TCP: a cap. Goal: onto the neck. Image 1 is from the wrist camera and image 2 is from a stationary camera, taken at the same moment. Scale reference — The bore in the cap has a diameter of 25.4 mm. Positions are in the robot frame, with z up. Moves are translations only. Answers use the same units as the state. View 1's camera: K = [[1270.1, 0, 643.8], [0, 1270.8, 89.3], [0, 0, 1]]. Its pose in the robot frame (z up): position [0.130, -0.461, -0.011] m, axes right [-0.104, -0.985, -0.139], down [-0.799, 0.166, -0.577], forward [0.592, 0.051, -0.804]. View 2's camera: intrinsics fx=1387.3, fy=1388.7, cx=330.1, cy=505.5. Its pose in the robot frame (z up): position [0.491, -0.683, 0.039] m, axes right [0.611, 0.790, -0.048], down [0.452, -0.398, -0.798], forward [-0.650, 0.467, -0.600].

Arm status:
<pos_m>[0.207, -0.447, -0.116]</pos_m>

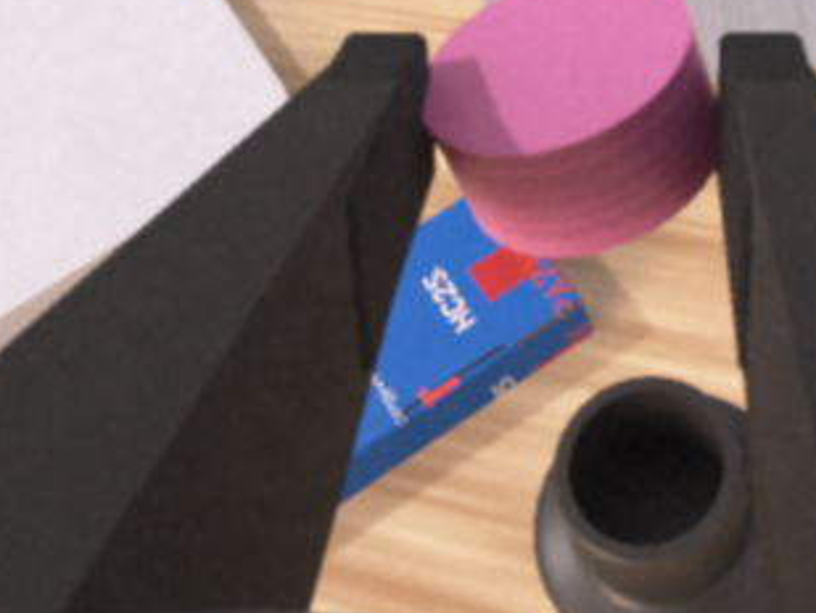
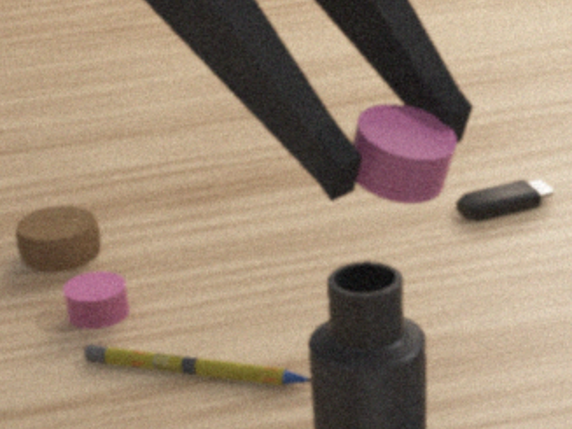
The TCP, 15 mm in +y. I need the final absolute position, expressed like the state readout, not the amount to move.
[0.207, -0.432, -0.116]
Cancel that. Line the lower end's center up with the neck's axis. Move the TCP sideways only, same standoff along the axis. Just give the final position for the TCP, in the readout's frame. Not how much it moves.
[0.188, -0.445, -0.116]
